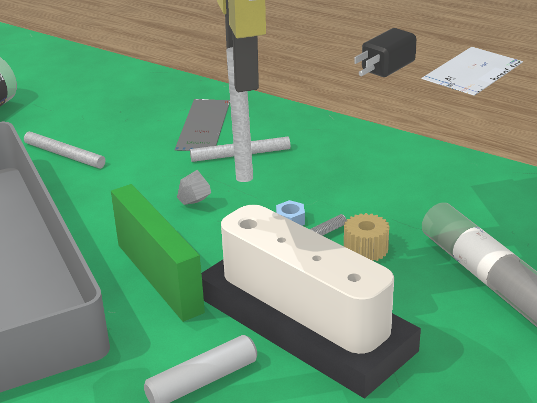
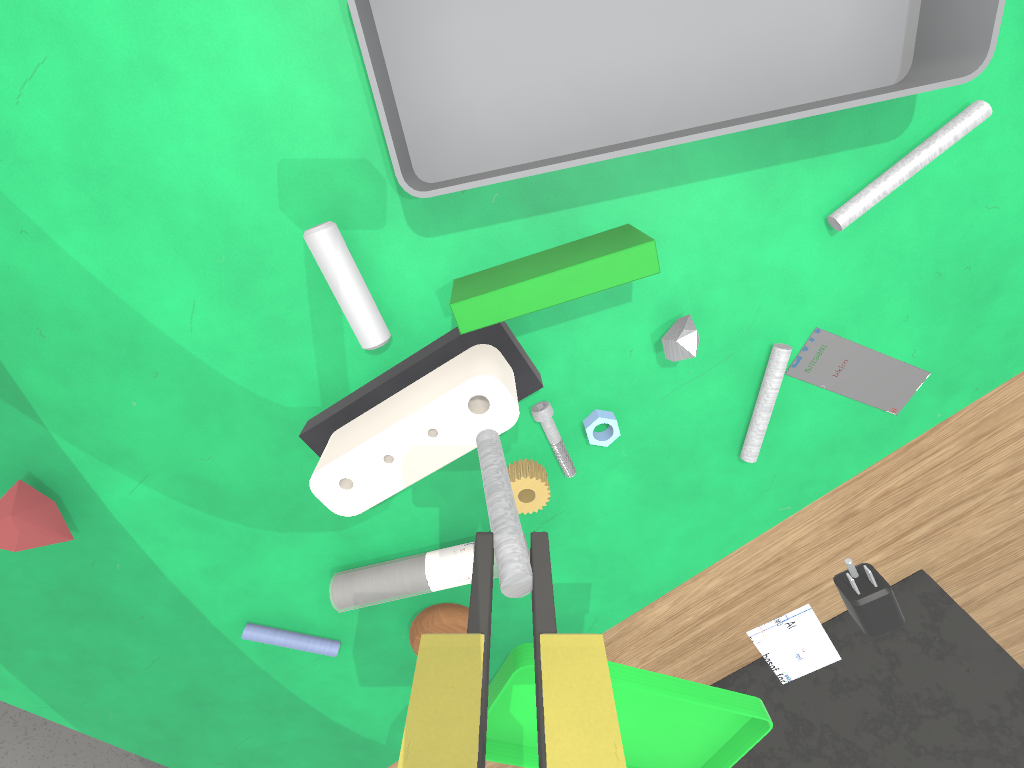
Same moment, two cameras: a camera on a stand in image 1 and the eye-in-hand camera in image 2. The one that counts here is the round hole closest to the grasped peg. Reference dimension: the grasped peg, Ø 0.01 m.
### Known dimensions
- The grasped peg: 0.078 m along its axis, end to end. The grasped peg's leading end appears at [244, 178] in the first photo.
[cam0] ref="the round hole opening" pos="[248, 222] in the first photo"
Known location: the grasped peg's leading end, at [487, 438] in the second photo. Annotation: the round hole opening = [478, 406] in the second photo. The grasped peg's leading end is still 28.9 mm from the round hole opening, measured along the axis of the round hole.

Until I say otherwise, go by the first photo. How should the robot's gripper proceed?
Swing the grasped peg's back end 5° nearer to the camera, pivoting on its tip. Shift the grasped peg 0.9 mm to the right and 3.7 mm nearer to the camera. Then push it straight in.
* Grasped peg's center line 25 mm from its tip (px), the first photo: [241, 138]
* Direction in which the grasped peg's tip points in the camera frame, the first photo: [0.05, 0.88, 0.47]
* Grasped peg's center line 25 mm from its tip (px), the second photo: [495, 474]
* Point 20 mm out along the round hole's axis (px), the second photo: [478, 428]
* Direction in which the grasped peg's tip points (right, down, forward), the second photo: [-0.15, -0.44, 0.88]
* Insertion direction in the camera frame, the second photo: [-0.06, -0.45, 0.89]
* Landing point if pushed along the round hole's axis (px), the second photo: [486, 405]
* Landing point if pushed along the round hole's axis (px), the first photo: [246, 219]
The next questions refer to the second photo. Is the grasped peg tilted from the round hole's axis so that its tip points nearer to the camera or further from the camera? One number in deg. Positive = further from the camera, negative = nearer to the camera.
0
